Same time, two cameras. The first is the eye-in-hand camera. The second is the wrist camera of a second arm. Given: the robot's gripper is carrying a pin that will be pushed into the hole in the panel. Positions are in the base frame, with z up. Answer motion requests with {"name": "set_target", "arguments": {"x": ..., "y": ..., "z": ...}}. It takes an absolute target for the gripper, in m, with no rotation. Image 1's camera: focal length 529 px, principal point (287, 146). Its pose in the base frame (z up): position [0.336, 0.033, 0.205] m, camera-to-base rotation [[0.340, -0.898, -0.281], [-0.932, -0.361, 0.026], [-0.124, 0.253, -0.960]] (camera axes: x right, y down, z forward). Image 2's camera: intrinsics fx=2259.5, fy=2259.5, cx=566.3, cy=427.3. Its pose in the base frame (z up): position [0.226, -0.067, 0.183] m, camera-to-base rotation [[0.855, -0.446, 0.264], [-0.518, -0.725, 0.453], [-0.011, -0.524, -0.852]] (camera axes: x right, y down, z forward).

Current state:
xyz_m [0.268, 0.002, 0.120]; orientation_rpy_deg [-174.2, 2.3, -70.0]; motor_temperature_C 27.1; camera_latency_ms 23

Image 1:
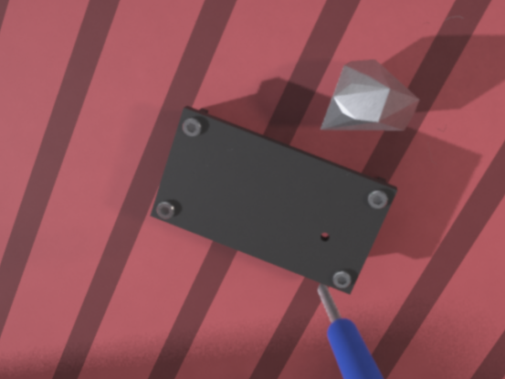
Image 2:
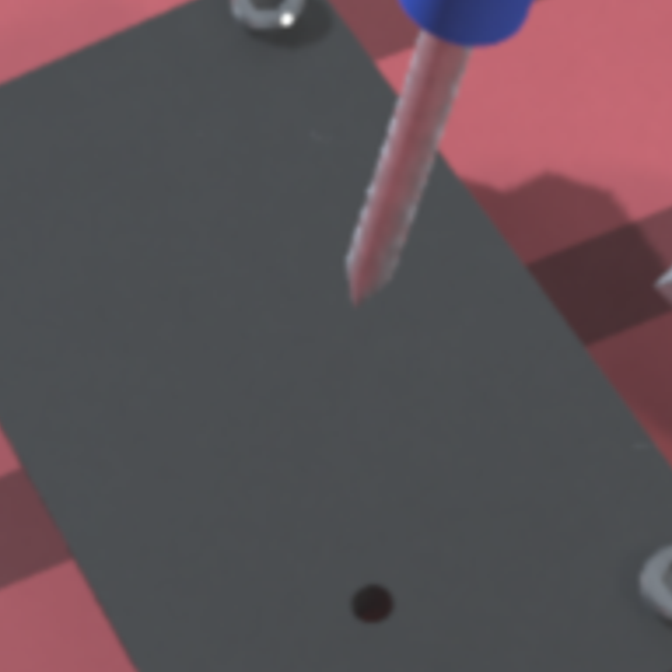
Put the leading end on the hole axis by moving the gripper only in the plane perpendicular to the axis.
{"name": "set_target", "arguments": {"x": 0.265, "y": 0.002, "z": 0.120}}
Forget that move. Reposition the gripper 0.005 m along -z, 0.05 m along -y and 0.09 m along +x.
{"name": "set_target", "arguments": {"x": 0.358, "y": -0.048, "z": 0.115}}
